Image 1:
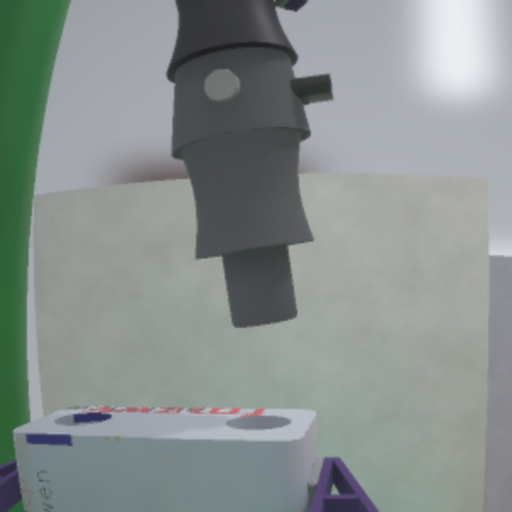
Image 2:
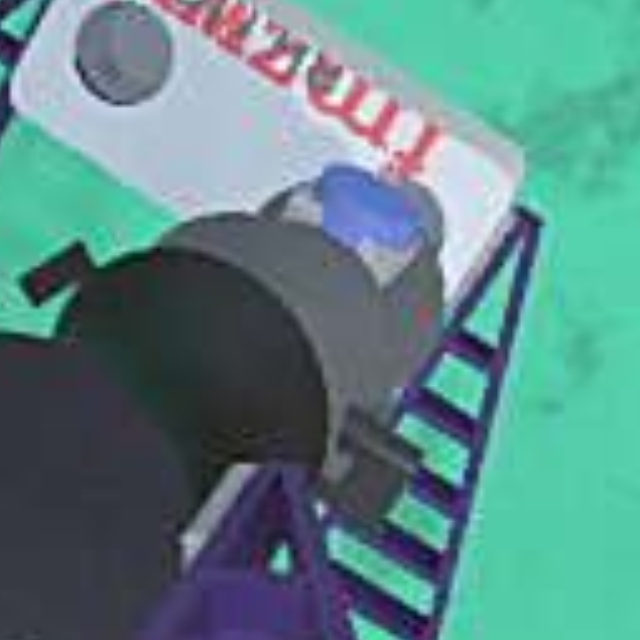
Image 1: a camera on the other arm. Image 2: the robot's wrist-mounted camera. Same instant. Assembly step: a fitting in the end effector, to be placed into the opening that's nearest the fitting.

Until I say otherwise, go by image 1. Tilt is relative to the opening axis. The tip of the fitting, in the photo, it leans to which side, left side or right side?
right
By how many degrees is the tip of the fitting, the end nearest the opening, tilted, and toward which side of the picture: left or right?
8° to the right
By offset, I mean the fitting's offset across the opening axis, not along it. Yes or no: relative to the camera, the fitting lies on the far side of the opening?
Yes
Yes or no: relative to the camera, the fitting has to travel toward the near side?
Yes
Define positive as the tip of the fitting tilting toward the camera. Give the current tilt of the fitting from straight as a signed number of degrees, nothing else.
-3
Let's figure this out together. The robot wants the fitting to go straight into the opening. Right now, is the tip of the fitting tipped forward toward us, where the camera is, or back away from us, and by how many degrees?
Back away from us, 3 degrees.
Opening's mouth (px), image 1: [258, 422]
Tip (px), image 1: [265, 321]
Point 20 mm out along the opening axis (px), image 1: [256, 336]
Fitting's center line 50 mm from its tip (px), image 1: [236, 109]
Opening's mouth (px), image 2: [392, 227]
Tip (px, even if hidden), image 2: [381, 260]
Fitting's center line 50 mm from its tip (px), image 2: [226, 370]
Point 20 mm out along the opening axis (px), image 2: [367, 260]
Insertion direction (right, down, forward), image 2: [0.03, -0.26, 0.97]
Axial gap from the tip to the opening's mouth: 23 mm
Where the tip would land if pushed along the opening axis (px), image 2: [409, 222]
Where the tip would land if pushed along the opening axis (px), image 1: [267, 420]
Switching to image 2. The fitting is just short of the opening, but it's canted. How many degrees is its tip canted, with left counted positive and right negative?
-9°
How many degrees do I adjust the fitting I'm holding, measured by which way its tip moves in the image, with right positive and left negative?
-9°
